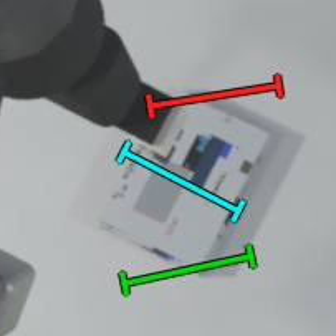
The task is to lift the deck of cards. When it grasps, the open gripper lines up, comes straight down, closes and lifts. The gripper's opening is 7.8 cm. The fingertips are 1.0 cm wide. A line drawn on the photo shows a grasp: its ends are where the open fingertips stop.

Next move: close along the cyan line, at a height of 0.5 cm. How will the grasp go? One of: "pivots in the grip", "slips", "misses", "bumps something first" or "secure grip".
secure grip
